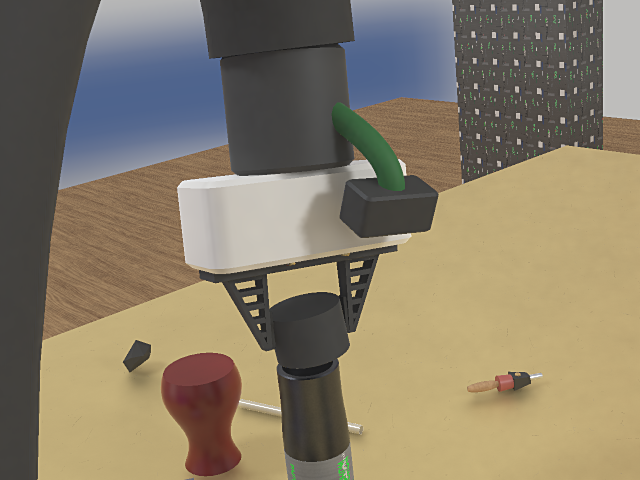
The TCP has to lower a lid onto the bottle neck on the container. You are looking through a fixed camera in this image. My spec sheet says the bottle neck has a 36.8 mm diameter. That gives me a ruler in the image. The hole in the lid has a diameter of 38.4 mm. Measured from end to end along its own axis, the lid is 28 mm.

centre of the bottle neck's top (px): (307, 364)
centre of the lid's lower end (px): (313, 352)
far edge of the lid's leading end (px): (312, 338)
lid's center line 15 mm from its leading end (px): (307, 328)
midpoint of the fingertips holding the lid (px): (309, 340)
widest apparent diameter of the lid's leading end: 74 px
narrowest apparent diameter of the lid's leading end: 28 px
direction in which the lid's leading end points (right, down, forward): [0.22, 0.94, 0.25]
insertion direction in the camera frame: [0.10, 0.94, 0.32]
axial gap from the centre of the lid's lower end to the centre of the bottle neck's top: 12.9 mm
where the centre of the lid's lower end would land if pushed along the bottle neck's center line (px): (315, 372)
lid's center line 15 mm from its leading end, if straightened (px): (310, 328)

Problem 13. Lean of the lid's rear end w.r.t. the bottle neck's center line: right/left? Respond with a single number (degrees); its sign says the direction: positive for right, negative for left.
-6.4

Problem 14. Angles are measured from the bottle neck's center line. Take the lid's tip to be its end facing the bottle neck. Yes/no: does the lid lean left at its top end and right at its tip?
yes

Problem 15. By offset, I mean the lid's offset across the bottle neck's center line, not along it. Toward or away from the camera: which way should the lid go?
Away from the camera

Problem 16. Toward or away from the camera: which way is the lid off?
Toward the camera

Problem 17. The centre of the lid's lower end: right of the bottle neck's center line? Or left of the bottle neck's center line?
right

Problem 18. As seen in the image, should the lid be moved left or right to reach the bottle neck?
Left

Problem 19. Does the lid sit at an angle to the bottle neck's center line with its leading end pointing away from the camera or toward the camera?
toward
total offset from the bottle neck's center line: 12.7 mm
